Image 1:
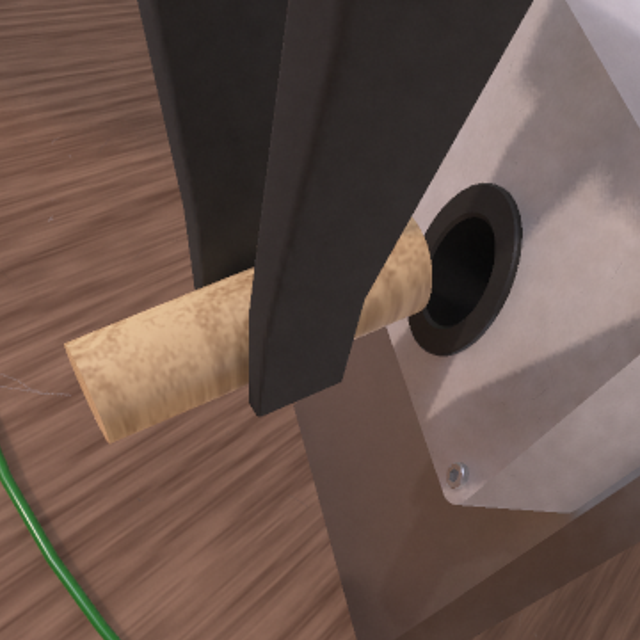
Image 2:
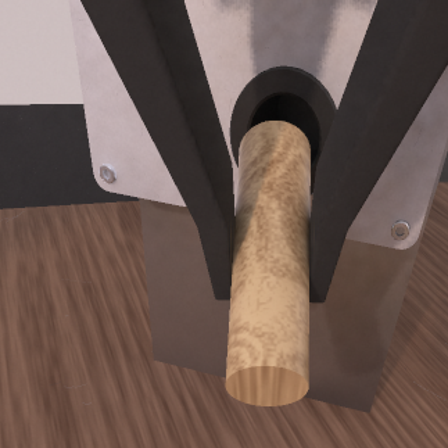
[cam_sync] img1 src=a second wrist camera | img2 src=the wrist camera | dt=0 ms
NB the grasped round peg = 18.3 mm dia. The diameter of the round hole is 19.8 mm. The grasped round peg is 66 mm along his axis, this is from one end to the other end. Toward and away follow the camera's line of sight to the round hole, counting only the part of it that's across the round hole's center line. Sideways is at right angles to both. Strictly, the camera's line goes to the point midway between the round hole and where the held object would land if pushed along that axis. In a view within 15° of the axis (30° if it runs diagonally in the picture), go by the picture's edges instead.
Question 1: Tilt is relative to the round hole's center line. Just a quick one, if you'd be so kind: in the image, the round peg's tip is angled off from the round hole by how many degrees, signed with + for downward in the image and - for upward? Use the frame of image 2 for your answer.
-26°
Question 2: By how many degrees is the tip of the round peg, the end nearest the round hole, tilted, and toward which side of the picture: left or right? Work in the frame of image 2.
13° to the left
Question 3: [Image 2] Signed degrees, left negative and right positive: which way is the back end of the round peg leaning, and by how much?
+13°
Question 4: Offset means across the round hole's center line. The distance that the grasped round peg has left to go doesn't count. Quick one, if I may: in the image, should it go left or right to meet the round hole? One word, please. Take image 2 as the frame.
left
